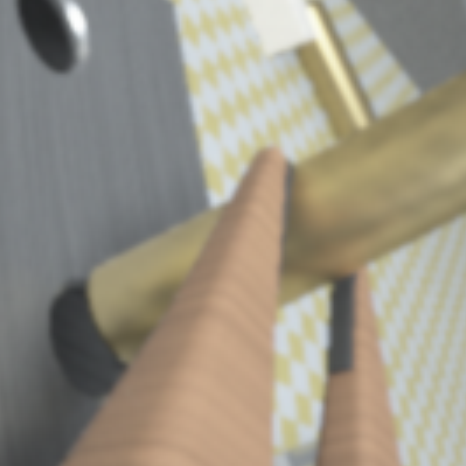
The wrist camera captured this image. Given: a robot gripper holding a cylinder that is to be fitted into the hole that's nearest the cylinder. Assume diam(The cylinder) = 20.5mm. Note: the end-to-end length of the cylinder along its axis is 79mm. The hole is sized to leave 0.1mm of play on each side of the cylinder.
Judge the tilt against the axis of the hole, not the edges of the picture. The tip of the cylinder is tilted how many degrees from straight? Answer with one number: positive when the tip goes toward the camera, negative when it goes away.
+6.3°

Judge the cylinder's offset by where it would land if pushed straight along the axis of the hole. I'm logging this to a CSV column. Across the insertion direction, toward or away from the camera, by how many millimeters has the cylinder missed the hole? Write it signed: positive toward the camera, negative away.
-2.0

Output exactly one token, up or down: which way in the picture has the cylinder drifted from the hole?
up

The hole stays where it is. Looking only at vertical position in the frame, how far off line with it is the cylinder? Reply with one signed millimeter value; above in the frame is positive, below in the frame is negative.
+2.0 mm

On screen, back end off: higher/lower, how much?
Higher, 7.4°

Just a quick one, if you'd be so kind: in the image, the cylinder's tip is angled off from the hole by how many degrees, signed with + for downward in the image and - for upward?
+7.4°

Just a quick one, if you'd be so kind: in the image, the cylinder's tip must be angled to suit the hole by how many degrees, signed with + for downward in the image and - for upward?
-7.4°
